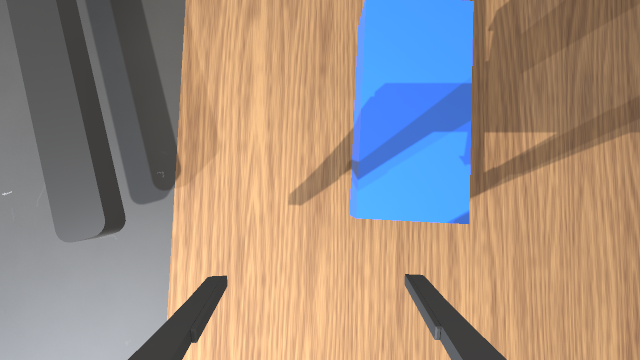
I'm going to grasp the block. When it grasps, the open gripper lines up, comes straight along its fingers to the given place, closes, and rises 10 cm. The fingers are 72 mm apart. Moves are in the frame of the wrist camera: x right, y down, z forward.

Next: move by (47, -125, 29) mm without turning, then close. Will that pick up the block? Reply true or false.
true

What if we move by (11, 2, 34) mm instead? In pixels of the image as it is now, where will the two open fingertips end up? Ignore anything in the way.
(268, 262) and (405, 261)
